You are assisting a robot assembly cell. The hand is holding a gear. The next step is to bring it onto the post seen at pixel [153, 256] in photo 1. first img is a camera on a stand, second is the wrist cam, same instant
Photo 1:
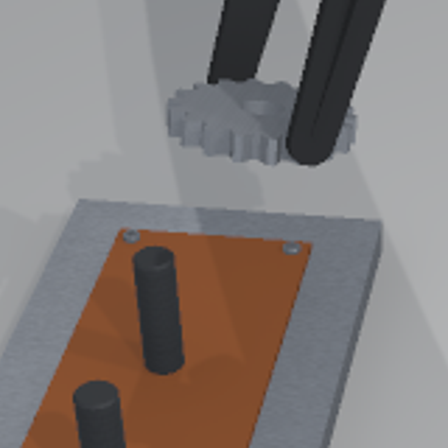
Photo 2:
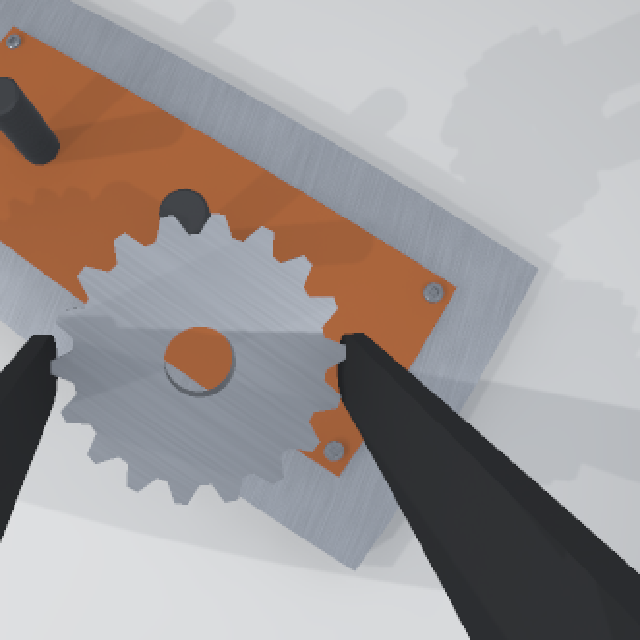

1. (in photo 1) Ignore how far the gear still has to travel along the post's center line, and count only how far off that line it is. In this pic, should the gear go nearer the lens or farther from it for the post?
Nearer

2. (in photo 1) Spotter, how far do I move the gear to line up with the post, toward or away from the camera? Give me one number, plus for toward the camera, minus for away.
+19.5 mm

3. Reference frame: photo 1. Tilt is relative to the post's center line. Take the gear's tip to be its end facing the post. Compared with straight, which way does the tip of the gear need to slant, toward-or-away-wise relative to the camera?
Away from the camera

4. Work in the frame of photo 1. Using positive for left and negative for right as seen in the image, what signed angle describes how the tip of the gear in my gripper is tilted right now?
8°

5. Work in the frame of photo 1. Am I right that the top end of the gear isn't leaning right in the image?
No

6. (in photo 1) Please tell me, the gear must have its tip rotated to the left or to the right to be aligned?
To the right.

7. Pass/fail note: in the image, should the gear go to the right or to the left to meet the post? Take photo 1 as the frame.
To the left

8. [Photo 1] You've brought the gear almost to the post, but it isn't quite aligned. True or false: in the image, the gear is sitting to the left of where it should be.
False

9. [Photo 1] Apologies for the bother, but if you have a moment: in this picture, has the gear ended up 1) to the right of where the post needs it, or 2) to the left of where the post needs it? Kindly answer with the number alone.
1
